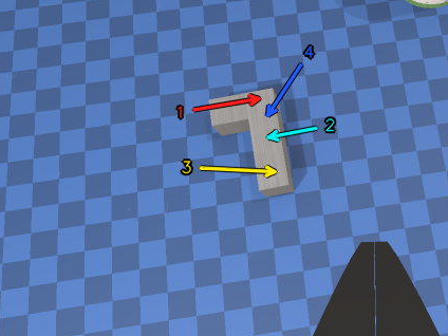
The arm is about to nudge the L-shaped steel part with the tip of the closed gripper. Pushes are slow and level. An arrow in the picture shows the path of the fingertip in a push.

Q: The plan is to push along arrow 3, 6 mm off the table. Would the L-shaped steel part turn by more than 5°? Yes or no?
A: Yes
